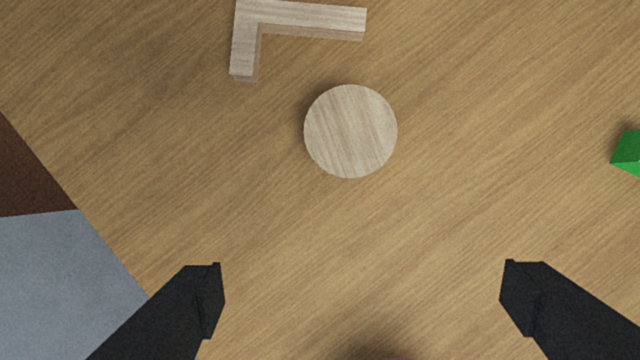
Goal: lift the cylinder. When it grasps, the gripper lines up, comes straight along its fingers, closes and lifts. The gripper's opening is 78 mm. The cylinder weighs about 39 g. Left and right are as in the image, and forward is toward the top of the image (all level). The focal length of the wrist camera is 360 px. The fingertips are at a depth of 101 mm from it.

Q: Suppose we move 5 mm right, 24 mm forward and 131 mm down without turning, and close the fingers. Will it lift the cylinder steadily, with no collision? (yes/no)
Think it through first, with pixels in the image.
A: Open fingertips: [289, 189] and [410, 188]
Their height above the table: 7 mm
Way in: clear.
Between the pads: nothing. They close 1 mm to the side of it.
Answer: no

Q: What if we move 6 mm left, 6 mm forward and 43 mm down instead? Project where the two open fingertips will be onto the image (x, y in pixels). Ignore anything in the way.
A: [240, 237] and [435, 235]

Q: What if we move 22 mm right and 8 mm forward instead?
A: [301, 256] and [581, 252]
